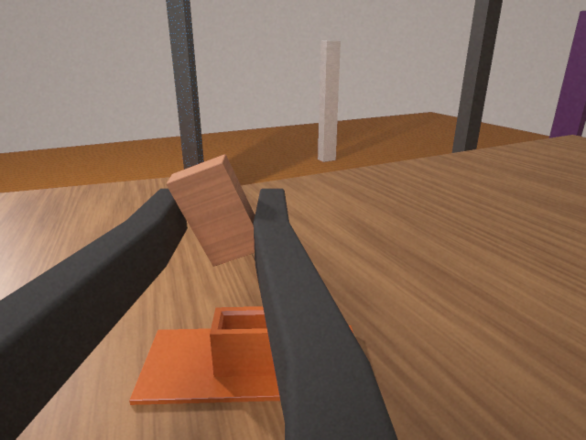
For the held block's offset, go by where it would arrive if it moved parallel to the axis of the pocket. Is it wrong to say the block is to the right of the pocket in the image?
Yes
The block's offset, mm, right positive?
-2.2 mm
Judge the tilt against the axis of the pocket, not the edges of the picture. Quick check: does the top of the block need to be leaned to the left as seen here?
No.
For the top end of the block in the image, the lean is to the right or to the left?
left
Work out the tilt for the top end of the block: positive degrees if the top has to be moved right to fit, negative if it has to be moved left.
+21.4°
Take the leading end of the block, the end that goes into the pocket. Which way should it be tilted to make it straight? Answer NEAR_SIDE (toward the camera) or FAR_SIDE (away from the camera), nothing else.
NEAR_SIDE
